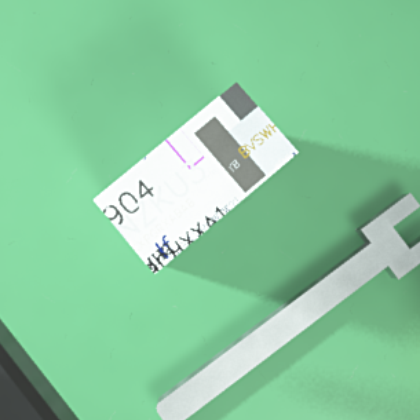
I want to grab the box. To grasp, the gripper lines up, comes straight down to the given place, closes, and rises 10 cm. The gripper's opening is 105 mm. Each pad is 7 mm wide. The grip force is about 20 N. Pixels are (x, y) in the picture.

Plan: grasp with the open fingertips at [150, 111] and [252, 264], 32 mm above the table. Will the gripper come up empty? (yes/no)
no
